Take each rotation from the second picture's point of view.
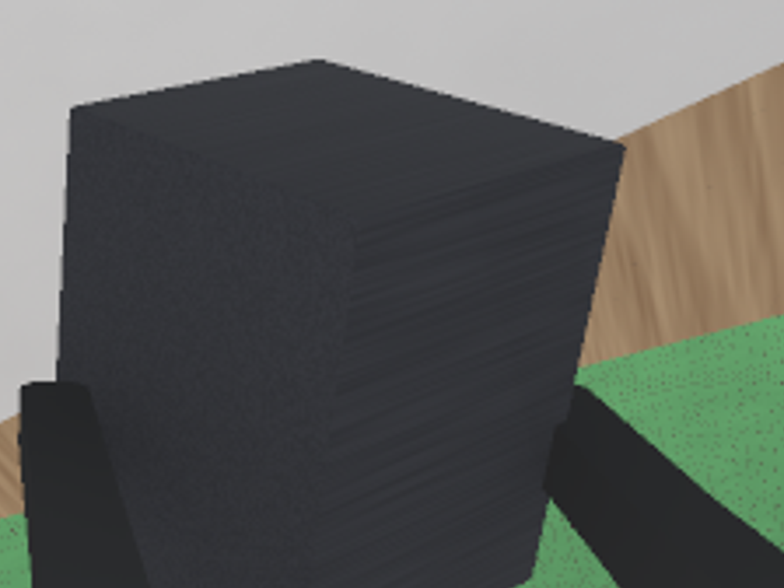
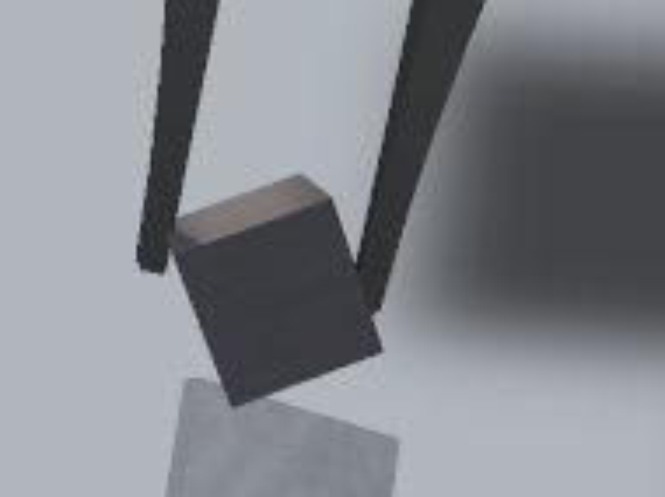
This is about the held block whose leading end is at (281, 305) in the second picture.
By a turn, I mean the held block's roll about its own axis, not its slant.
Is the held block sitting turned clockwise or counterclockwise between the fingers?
Counterclockwise
